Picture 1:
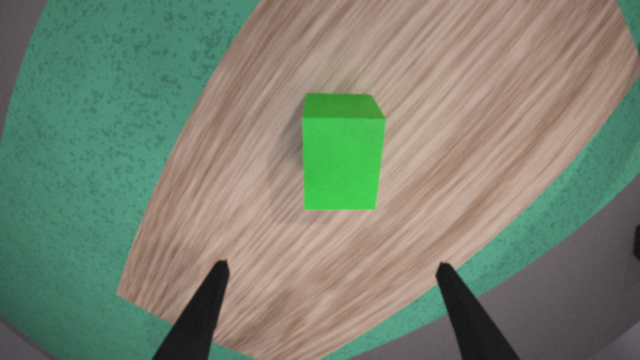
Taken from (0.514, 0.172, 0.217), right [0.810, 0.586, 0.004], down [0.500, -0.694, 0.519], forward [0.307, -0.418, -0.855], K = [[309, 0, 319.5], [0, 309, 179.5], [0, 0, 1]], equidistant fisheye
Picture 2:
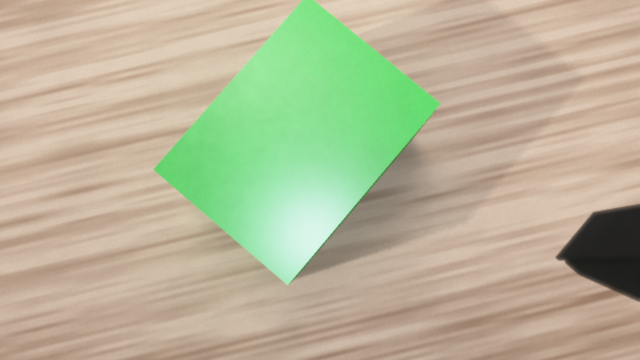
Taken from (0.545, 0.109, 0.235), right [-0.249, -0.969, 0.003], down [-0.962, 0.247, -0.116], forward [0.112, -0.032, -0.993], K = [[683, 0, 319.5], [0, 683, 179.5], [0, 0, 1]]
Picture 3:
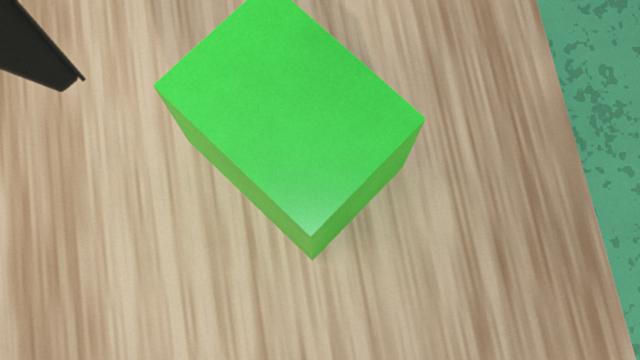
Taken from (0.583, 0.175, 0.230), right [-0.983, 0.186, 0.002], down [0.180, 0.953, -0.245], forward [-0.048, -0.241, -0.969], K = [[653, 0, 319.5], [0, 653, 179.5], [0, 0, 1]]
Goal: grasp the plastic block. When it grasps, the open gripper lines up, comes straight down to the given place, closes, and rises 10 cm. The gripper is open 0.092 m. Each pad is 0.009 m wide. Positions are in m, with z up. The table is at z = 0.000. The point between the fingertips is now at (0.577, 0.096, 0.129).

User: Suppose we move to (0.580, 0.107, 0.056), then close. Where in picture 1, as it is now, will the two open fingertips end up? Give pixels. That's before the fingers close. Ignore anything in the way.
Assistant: (268, 168) and (417, 172)

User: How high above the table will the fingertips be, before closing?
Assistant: 0.056 m

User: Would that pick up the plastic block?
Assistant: No.
